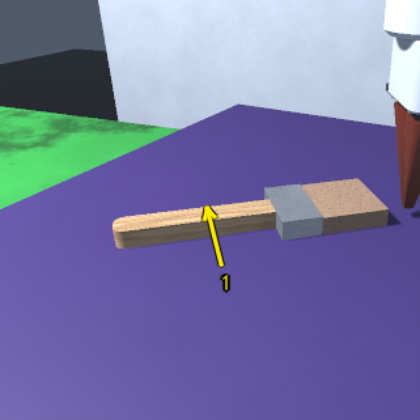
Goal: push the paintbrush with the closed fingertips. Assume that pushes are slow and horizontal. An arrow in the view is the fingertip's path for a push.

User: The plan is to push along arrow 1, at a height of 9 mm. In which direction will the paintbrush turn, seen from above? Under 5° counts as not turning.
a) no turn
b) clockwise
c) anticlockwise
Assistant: b
